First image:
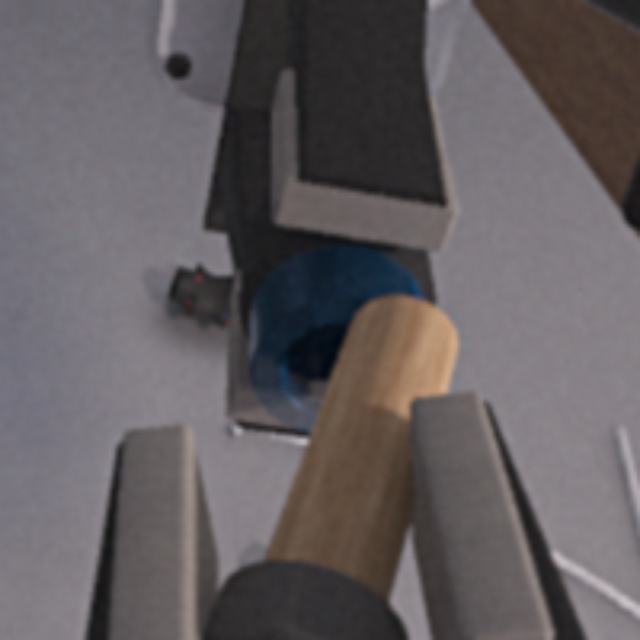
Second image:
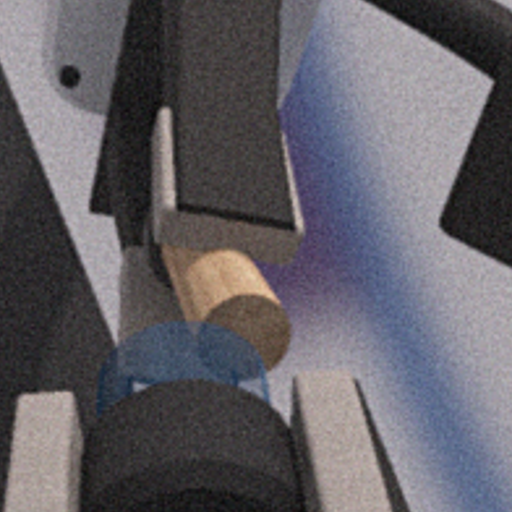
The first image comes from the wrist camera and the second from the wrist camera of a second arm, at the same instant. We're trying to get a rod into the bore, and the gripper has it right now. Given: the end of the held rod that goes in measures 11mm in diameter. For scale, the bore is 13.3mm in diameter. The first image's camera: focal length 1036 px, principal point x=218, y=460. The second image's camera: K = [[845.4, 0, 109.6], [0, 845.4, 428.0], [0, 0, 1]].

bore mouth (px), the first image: x=341, y=372
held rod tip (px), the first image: x=404, y=339
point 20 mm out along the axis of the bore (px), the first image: x=350, y=508
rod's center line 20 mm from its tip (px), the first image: x=358, y=480
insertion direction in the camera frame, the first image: [0.04, -0.71, 0.70]
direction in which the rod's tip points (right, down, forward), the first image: [0.32, -0.71, 0.63]
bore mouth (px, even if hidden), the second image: x=181, y=387
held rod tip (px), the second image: x=244, y=338
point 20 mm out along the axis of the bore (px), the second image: x=174, y=287
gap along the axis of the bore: 0.26 cm
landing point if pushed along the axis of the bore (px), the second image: x=246, y=352
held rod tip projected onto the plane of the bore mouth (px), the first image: x=401, y=324
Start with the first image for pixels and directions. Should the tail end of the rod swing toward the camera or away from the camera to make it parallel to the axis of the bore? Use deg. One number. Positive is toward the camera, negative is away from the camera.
0
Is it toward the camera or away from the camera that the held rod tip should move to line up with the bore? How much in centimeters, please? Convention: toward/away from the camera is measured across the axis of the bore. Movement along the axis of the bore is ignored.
0.56 cm away
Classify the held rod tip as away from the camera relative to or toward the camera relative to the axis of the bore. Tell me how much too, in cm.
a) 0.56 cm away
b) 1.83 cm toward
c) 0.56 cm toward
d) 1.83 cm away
c
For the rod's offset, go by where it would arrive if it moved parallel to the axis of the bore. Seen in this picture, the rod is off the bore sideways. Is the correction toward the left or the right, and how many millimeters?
Toward the left, 6.9 mm
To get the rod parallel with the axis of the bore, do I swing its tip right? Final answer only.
no
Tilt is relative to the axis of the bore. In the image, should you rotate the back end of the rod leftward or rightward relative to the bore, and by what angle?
Rightward, 17°
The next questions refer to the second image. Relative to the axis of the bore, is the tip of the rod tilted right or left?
right
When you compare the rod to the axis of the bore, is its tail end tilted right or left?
left
